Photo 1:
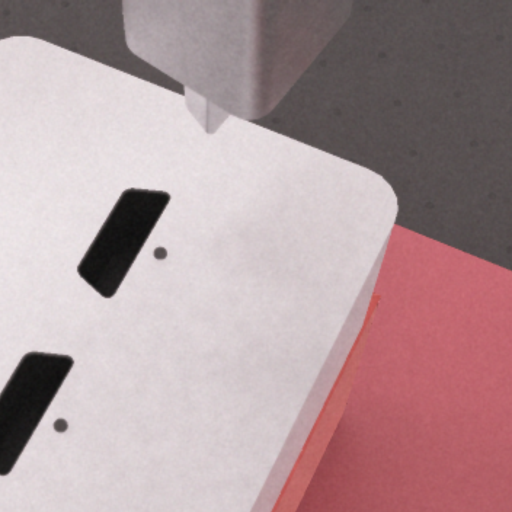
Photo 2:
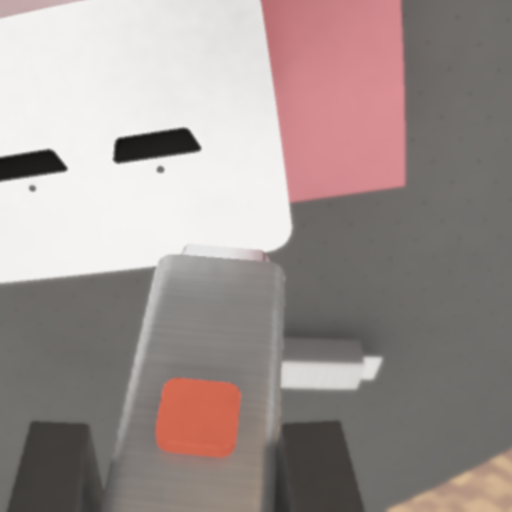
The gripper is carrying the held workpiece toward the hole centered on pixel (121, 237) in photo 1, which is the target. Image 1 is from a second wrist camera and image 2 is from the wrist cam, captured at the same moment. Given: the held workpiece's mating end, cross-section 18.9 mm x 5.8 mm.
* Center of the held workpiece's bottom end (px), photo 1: [236, 75]
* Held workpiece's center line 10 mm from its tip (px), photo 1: [238, 27]
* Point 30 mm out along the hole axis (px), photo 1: [116, 105]
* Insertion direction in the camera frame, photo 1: [0.01, 0.41, 0.91]
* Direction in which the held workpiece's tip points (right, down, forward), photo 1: [0.06, 0.33, 0.94]
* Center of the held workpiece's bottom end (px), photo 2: [224, 257]
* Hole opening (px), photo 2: [154, 145]
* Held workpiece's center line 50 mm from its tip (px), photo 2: [192, 499]
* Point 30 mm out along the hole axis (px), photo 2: [142, 234]
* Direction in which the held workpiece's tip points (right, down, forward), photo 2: [0.13, -0.59, 0.80]
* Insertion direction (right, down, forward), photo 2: [0.03, -0.58, 0.82]
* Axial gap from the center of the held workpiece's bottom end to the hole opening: 26.9 mm
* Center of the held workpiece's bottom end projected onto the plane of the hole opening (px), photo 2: [222, 176]
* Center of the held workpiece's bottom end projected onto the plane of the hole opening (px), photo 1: [225, 196]

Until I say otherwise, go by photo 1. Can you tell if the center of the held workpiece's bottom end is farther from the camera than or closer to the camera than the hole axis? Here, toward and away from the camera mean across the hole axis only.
Farther

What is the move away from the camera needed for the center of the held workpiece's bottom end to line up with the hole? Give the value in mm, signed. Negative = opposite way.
-7.6

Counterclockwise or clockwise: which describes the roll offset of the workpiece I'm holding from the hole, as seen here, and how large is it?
Clockwise, 10.9°.

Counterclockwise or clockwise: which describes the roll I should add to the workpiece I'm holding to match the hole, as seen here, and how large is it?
Counterclockwise, 10.9°.

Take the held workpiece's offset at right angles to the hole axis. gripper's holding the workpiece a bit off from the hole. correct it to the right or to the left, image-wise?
to the left

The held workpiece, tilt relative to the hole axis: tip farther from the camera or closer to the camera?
Farther

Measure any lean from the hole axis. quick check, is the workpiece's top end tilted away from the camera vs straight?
no
